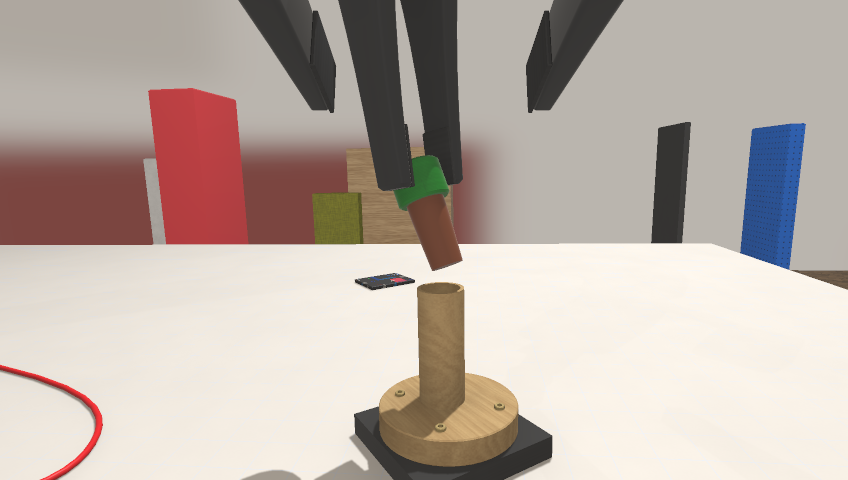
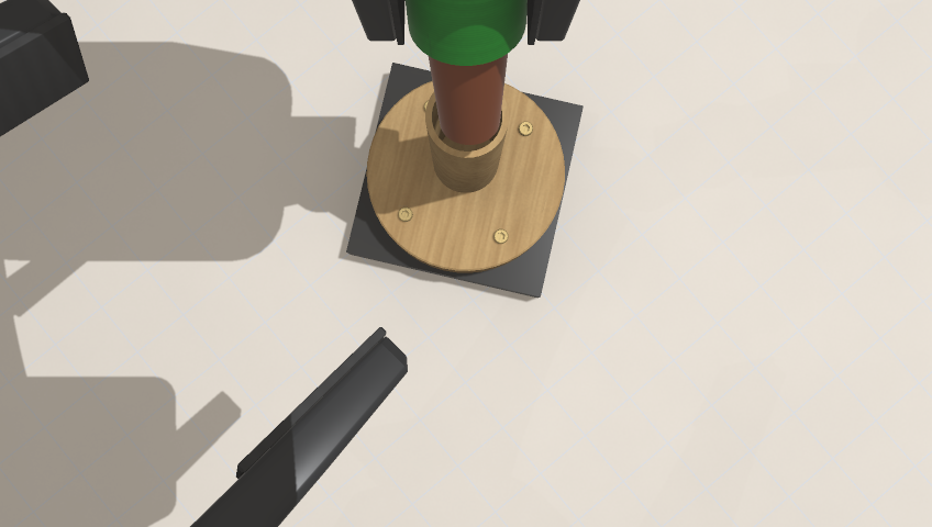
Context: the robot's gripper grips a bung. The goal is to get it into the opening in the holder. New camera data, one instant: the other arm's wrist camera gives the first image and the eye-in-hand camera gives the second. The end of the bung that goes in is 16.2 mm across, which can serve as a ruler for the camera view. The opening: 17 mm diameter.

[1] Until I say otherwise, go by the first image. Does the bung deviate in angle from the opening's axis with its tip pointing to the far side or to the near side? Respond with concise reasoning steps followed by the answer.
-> If it were straight, the bung would be seen about 78° from end-on
It's seen about 94° from end-on
Its top leans 94 - 78 = 16° to the far side, so its tip points to the near side
Answer: near side
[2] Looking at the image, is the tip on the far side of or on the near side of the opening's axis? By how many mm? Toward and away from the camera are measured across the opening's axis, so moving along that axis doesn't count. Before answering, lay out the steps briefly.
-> The first image: tip at (447, 265), opening at (440, 287)
The second image: tip at (469, 120), opening at (467, 116)
Let g be the gap along the axis, d the offset away from the first image's camera, and s the offset to the right in the first image
s ≈ 3.0 mm
In the first image it looks 9.1 mm out along the axis: 0.97 g + 0.26 d = 9.1
In the second image it looks 0.6 mm across the axis (right is positive): 0.7 d + 0.71 s = 0.6
Solving: g = 10.0 mm, d = -2.2 mm
Answer: near side, 2.2 mm
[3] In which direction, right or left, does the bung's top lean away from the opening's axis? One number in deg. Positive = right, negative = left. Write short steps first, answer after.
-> Tip at (447, 265)
30 mm back along its center line: (424, 199)
If it were straight, that would be at (446, 193)
The difference has a component of 22.7 px left
At about 2.41 px/mm, that's 22.7 / 2.41 = 9.4 mm
Its top leans asin(9.4 / 30) = 18° that way, so its tip points right
Answer: -18
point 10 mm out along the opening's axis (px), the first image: (440, 264)
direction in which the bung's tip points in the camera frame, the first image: [0.33, 0.94, -0.12]
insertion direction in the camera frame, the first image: [0.02, 0.99, 0.17]
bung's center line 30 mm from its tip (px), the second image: (467, 20)
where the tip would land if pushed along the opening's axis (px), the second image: (469, 131)
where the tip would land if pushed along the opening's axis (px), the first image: (447, 288)
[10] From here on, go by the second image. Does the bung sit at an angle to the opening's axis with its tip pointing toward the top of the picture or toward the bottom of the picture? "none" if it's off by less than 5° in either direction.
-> down
